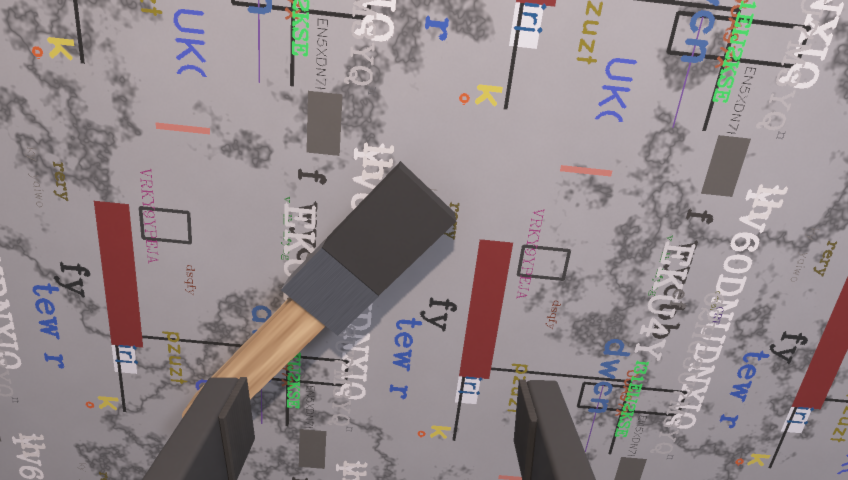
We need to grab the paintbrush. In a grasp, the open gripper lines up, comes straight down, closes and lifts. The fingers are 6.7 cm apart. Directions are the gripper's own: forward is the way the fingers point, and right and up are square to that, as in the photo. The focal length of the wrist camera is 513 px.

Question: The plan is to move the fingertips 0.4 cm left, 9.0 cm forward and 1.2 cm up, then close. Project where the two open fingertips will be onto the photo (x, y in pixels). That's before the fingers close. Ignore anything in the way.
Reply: (308, 240) and (472, 242)

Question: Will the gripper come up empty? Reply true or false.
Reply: true

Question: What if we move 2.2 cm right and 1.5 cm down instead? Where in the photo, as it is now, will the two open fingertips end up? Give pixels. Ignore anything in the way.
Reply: (342, 455) and (596, 457)

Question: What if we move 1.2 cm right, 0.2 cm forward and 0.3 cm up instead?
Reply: (301, 393) and (562, 396)

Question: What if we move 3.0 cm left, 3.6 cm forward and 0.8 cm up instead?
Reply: (189, 312) and (403, 314)

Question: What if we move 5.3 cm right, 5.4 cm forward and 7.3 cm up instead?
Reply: (456, 93) and (678, 95)

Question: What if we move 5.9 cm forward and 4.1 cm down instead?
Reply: (311, 395) and (483, 397)

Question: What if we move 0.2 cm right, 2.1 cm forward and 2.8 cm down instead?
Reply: (290, 437) and (505, 439)
